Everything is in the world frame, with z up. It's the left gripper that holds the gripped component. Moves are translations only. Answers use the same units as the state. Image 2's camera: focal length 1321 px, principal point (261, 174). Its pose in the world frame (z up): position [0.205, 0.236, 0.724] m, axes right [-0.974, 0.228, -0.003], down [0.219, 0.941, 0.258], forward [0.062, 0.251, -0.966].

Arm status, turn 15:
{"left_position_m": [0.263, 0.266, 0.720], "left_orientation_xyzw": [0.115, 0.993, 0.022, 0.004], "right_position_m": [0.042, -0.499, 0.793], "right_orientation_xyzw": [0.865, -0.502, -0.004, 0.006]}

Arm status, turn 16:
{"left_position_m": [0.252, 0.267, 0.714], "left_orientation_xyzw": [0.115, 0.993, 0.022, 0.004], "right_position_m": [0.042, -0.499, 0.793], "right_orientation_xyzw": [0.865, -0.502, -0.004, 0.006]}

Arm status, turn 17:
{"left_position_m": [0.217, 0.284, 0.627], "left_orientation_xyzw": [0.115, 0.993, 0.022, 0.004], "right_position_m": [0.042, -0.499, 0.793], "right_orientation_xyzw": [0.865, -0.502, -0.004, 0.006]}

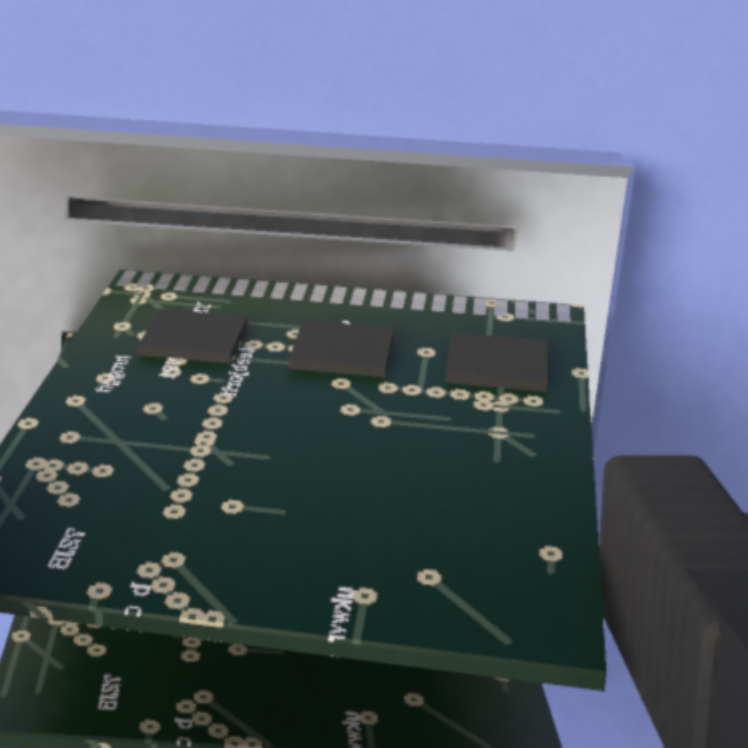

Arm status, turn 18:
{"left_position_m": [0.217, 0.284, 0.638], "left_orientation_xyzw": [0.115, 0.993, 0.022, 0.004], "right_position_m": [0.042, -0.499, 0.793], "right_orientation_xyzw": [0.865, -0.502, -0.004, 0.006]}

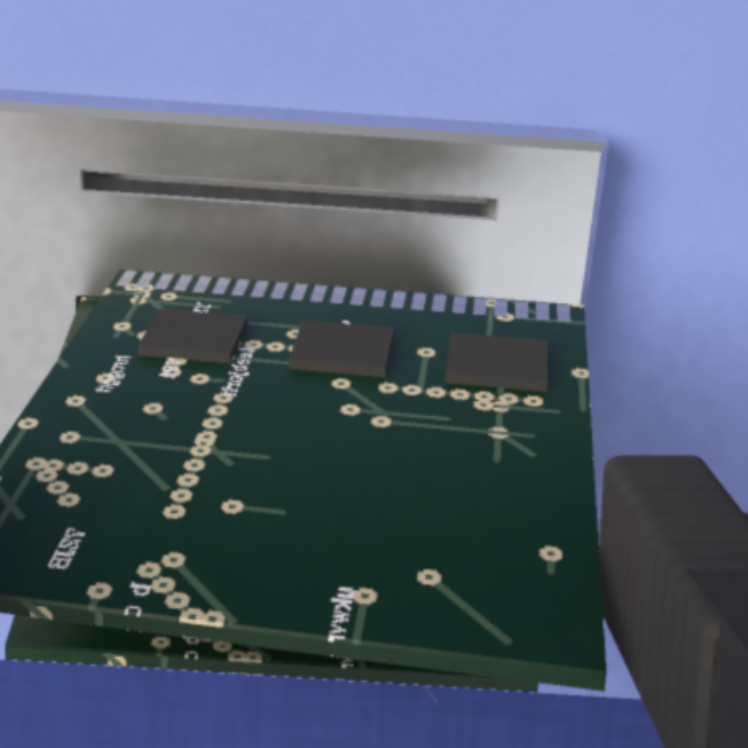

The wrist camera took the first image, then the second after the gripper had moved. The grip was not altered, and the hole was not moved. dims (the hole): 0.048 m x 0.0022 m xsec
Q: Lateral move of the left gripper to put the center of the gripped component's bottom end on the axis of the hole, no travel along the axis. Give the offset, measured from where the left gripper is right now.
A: [0.004, -0.006, 0.000]
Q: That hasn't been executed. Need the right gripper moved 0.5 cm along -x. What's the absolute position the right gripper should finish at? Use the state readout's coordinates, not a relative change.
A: [0.037, -0.499, 0.793]
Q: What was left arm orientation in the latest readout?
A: [0.115, 0.993, 0.022, 0.004]
